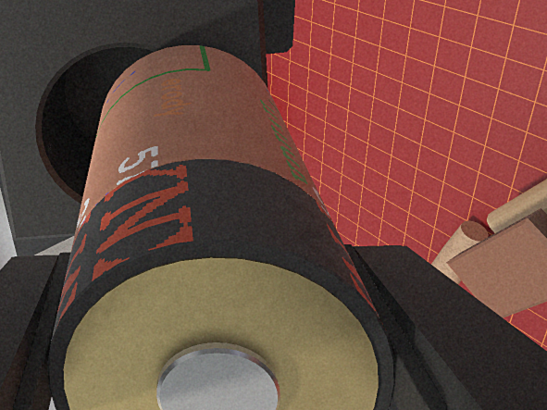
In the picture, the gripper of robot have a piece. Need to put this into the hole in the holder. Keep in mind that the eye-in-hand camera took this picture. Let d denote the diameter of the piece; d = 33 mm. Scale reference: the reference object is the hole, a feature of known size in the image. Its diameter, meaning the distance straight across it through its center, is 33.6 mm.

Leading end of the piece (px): [187, 128]
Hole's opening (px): [125, 133]
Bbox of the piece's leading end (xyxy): [100, 44, 275, 204]
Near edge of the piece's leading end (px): [190, 44]
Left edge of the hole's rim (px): [40, 130]
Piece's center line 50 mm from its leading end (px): [208, 309]
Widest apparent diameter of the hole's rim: 173 px
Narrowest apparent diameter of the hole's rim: 162 px
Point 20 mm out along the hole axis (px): [119, 173]
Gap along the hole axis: 2 mm
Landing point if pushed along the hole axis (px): [187, 126]
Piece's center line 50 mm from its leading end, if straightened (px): [206, 273]
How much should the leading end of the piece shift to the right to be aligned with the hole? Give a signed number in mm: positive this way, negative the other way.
-12
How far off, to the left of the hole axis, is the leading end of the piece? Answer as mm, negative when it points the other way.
-12
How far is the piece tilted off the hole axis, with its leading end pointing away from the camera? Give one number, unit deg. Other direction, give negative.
-5
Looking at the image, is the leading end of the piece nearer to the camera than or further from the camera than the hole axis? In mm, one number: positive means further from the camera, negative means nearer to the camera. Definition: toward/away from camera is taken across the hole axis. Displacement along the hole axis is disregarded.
-2
